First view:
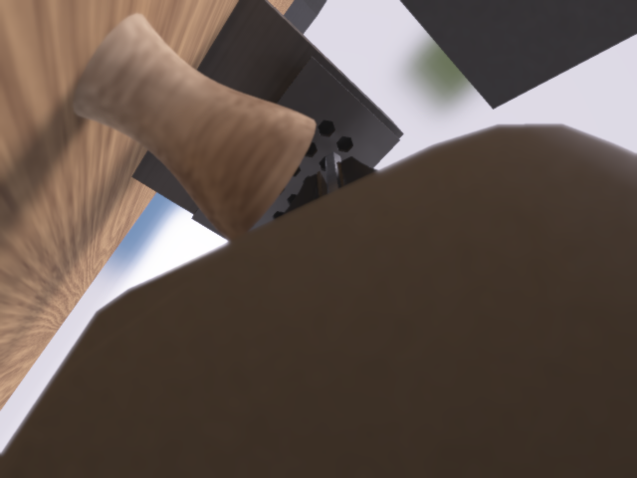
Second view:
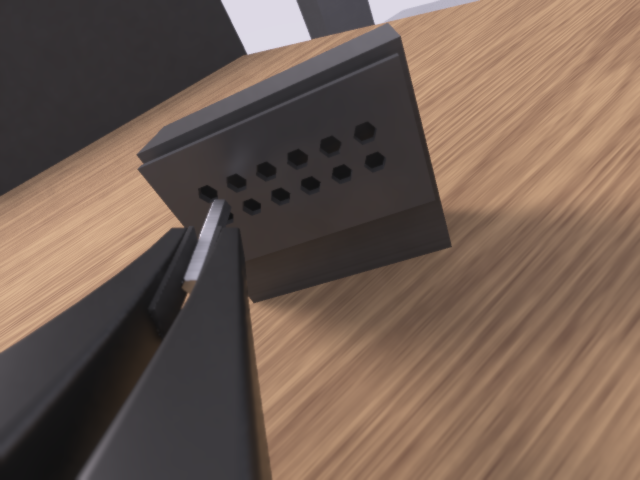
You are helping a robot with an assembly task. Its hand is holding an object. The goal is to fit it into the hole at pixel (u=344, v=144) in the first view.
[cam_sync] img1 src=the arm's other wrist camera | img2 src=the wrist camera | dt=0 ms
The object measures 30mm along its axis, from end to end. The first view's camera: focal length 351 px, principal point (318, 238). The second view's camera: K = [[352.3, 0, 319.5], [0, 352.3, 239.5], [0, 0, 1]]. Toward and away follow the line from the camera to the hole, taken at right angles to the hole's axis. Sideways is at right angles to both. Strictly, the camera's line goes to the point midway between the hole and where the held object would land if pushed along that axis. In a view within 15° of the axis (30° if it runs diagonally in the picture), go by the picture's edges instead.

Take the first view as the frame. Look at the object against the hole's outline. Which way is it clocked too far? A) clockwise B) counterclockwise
A
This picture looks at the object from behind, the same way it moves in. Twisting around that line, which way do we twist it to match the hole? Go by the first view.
Counterclockwise.
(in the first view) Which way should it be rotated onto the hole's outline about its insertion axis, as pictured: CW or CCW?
CCW
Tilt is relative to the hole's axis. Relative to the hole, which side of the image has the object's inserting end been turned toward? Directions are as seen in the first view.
Right
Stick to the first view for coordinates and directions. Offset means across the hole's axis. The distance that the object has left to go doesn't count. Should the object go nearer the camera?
Yes
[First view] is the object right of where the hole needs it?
no
